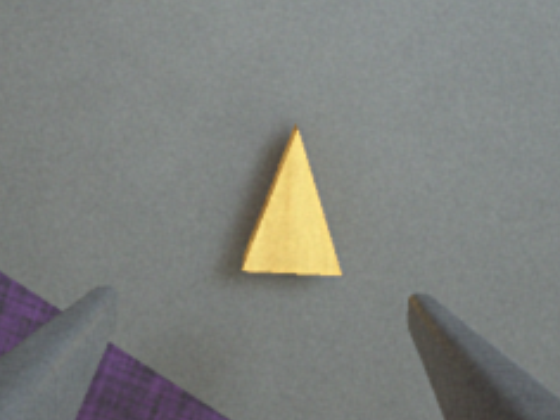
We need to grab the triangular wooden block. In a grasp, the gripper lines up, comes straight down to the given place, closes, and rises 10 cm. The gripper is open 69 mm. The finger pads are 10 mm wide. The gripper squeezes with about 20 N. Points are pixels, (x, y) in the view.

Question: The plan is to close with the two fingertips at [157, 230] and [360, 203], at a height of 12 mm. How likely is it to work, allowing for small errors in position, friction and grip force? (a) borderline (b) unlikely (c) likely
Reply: a
